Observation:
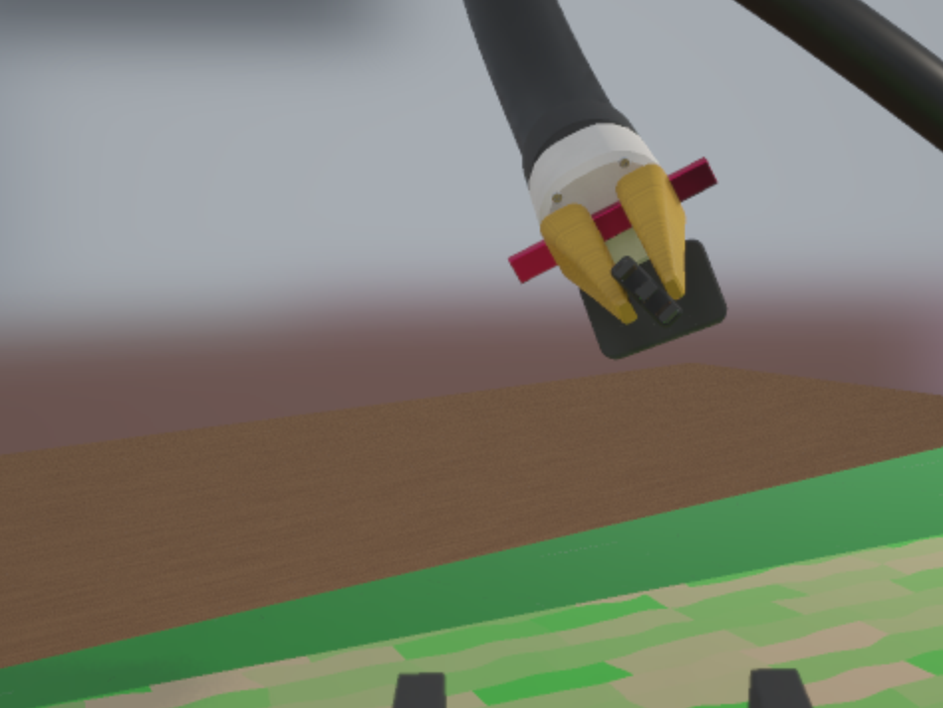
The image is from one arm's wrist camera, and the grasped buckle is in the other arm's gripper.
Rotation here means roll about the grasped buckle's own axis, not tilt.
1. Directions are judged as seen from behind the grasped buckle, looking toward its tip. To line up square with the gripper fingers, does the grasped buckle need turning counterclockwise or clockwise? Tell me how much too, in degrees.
counterclockwise, 17°
